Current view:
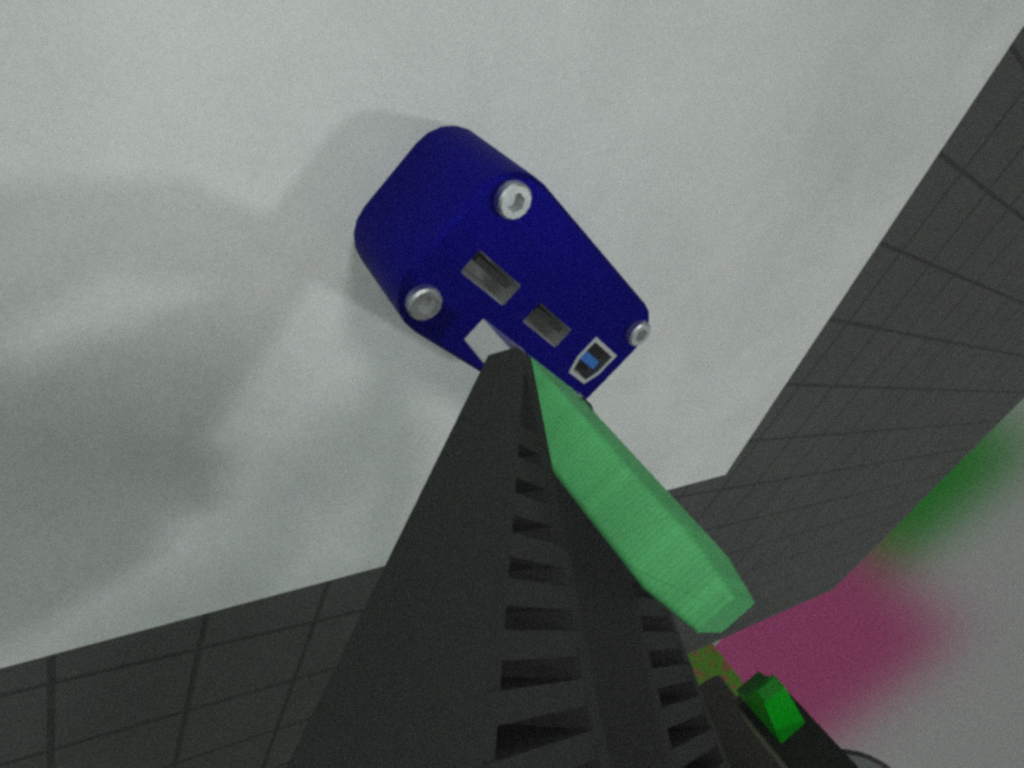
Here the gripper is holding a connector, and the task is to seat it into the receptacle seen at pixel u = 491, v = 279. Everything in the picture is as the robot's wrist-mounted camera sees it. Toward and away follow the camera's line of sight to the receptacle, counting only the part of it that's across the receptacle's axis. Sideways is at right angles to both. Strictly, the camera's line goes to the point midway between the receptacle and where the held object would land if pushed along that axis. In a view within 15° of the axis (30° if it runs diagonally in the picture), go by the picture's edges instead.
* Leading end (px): [493, 343]
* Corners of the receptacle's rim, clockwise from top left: [479, 249], [521, 285], [502, 305], [460, 271]
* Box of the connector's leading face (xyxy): [463, 317, 522, 366]
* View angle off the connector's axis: 49°
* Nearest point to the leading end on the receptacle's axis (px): [523, 312]
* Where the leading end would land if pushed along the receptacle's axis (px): [464, 308]

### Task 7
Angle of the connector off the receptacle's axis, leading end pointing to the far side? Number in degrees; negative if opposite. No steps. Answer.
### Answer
-3

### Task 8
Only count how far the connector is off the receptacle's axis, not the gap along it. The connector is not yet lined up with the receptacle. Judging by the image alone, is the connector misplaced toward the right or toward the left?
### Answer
Toward the left

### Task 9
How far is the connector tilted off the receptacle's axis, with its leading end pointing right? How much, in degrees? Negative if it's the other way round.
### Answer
0

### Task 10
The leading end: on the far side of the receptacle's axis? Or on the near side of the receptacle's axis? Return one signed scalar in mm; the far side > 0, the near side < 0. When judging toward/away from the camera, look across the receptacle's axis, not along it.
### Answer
0.6

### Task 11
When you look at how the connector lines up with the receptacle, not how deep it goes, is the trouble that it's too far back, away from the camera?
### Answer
Yes
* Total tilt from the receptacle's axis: 3°
